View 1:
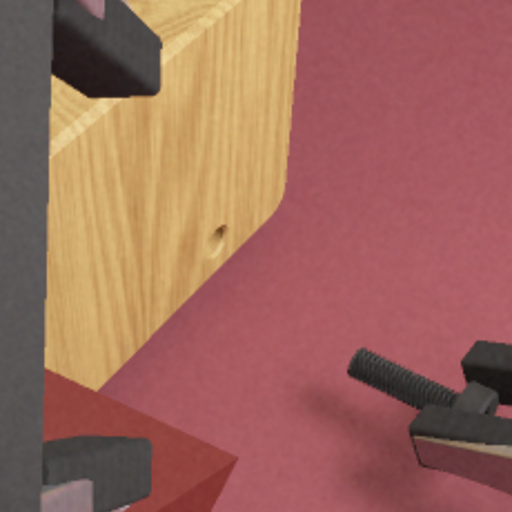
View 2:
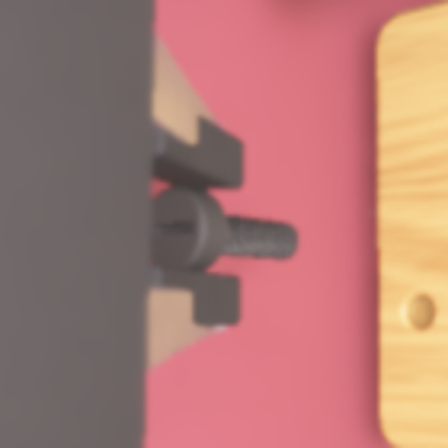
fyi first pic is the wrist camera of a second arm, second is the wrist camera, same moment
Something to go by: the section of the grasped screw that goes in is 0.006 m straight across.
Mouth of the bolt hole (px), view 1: (217, 242)
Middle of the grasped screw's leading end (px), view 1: (355, 361)
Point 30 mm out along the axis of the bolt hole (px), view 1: (347, 310)
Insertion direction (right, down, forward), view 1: [-0.80, -0.47, 0.38]
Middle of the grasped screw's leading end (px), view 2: (284, 241)
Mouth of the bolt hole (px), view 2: (418, 311)
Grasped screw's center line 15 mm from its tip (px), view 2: (221, 234)
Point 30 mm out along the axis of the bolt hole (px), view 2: (314, 310)
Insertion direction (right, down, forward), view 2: [0.67, 0.00, 0.74]
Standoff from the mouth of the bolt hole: 38.0 mm
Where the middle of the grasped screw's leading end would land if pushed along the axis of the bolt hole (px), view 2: (421, 254)
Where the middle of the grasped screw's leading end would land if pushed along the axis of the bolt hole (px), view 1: (185, 270)
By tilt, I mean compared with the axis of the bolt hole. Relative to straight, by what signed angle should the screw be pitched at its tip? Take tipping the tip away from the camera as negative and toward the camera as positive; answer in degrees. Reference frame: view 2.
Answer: +4°
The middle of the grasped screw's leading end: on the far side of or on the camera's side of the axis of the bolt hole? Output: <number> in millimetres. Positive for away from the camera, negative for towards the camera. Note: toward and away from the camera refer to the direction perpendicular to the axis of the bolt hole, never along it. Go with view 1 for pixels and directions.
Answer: -7.0
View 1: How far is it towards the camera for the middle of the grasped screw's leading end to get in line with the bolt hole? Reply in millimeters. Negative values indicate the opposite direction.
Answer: -7.0
